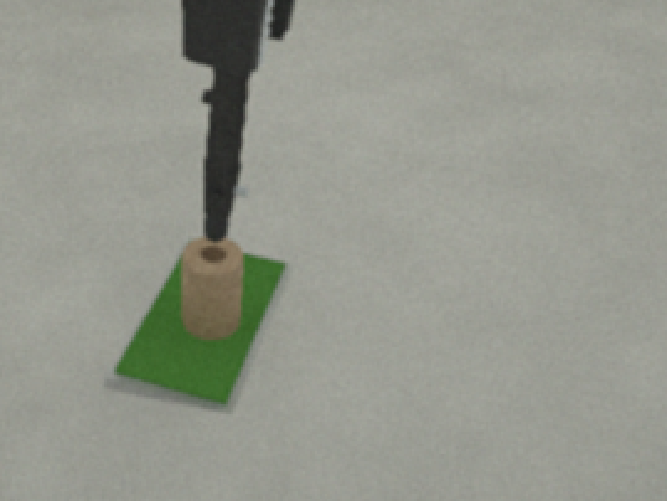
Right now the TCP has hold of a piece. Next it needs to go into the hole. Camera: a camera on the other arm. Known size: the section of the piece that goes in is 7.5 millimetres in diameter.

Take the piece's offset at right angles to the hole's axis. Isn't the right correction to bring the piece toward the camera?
No
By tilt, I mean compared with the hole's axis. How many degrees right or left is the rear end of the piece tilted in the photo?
3° right.
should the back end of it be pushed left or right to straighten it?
left
